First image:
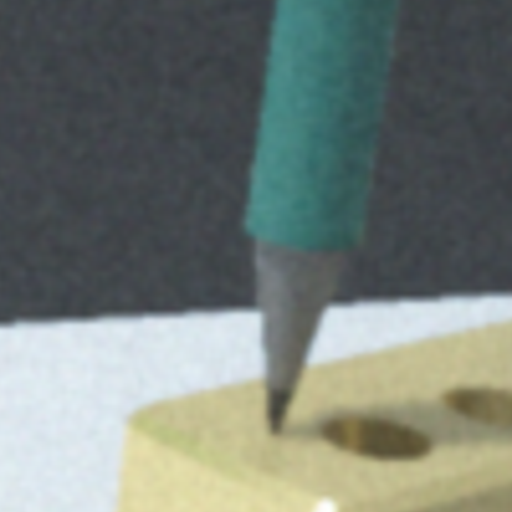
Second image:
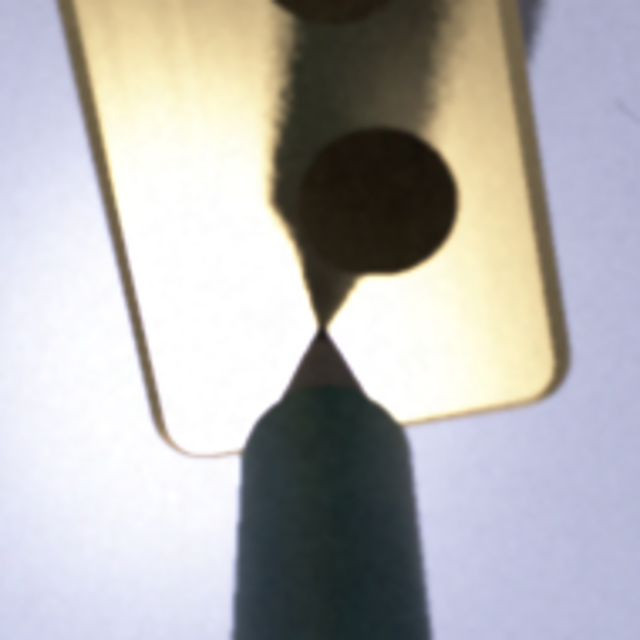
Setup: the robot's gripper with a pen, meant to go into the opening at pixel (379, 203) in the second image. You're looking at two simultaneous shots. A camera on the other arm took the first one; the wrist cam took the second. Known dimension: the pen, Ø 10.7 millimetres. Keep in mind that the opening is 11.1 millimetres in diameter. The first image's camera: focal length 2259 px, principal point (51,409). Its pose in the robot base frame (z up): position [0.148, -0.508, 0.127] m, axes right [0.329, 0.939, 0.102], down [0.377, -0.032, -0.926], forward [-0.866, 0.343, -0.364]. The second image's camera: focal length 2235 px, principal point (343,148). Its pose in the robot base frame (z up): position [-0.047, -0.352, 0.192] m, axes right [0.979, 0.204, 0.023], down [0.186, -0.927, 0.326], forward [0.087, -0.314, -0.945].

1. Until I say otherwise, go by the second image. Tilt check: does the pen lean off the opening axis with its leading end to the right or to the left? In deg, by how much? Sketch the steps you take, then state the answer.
Leading end at (321,331)
30 mm back along its center line: (328,543)
If it were straight, that would be at (328,543)
The difference has a component of 0.0 px to the right
At about 17.47 px/mm, that's 0.0 / 17.47 = 0.0 mm
Its back end leans asin(0.0 / 30) = 0° that way
Final answer: 0°

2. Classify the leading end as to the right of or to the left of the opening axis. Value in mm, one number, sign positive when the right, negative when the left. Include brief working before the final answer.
Leading end at (321,331), opening at (379,203)
Gap along the axis ≈ 0.1 mm
Pushed straight in, it lands at (321,330)
Its miss has a component of 65.7 px to the left
Scale that way ≈ 14.42 px/mm
Offset = 65.7 / 14.42 = 4.6 mm
Final answer: -4.6

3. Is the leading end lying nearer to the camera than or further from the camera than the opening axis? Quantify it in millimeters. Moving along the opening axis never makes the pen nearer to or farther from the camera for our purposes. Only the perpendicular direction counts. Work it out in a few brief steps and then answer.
The second image: leading end at (321,331), opening at (379,203)
The first image: leading end at (273,433), opening at (376,438)
Let g be the gap along the axis, d the offset away from the second image's camera, and s the offset to the right in the second image
s ≈ -4.6 mm
In the second image it looks 8.5 mm out along the axis: 0.35 g + 0.94 d + 0.04 s = 8.5
In the first image it looks -1.1 mm out along the axis: 0.93 g - 0.26 d - 0.25 s = -1.1
Solving: g = 0.1 mm, d = 9.2 mm
Final answer: further, 9.2 mm
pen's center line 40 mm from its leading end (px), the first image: (335,20)
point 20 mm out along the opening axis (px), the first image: (409,241)
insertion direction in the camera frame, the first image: [-0.10, 0.93, 0.36]
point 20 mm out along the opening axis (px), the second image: (391,319)
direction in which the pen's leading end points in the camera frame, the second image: [-0.02, -0.33, 0.95]
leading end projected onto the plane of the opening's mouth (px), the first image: (273,434)
